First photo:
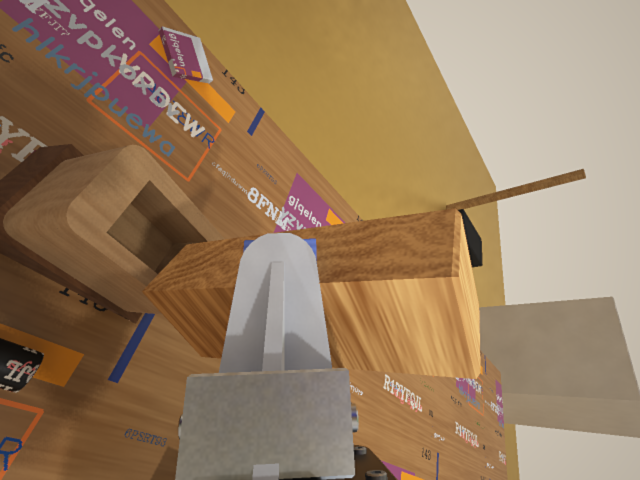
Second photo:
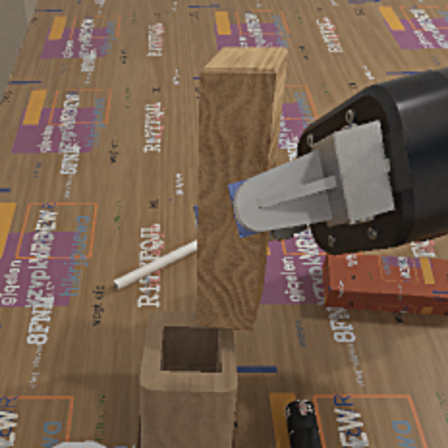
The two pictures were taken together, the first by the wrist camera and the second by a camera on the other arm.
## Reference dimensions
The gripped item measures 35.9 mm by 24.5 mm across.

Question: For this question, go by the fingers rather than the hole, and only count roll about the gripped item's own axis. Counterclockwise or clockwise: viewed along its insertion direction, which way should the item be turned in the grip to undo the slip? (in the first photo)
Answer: It should be turned counterclockwise in the grip.

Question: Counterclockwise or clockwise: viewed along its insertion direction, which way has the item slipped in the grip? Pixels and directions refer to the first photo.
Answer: It has slipped clockwise in the grip.

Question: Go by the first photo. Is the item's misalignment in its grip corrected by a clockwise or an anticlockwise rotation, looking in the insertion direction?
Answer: Anticlockwise

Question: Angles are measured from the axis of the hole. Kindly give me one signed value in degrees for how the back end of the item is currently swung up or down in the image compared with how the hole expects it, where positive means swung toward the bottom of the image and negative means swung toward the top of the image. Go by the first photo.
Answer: -4°

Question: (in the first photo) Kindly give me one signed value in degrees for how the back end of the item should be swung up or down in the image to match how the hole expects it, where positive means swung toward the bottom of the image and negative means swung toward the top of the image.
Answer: +4°

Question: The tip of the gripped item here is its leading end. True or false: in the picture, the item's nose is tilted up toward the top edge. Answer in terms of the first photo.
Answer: False

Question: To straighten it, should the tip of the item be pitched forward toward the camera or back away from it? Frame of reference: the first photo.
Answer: The tip should be pitched forward toward the camera.

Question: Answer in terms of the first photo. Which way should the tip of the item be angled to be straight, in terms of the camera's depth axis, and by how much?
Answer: Toward the camera, 2°

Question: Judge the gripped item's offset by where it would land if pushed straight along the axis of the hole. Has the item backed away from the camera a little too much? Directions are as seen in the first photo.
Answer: Yes

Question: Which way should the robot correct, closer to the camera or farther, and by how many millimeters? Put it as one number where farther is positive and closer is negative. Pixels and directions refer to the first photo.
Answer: -4.4 mm

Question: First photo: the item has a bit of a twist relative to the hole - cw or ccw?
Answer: cw

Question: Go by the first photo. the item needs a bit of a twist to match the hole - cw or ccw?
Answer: ccw

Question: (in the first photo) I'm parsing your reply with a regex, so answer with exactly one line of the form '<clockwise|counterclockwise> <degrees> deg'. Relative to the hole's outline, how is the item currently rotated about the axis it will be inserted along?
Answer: clockwise 12 deg

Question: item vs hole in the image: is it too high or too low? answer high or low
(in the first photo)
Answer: low

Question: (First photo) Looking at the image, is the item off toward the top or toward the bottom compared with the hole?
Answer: It's off toward the bottom of the image.

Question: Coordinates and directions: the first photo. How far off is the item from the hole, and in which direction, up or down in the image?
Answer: 24.3 mm down
